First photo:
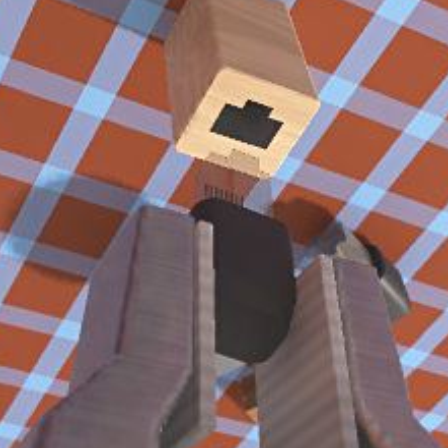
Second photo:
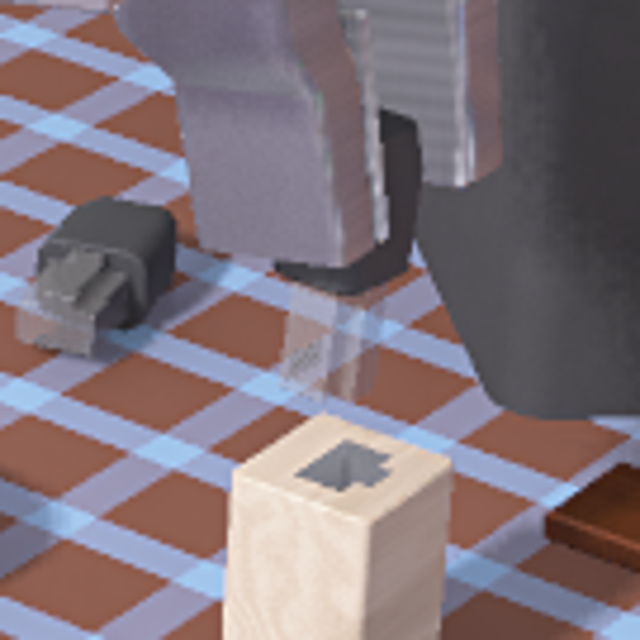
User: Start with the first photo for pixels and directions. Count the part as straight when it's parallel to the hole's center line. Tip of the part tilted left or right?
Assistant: Right
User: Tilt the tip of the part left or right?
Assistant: Left
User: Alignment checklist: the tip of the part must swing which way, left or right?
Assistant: left
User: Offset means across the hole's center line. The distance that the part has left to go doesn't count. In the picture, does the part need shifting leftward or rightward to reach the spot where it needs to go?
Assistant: It needs shifting rightward.
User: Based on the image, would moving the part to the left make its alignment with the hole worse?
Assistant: Yes
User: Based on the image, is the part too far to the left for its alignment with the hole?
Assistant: Yes
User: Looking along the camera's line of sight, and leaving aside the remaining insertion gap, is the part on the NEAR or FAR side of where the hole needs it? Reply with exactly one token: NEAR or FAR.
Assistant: FAR
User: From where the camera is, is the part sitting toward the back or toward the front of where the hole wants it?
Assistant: back
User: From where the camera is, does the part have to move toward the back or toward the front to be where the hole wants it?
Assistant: front
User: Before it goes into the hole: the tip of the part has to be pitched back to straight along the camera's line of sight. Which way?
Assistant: Toward the lens
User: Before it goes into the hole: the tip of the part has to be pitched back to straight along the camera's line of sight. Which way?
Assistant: Toward the lens
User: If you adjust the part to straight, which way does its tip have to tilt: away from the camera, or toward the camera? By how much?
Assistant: Toward the camera, 4.1 degrees
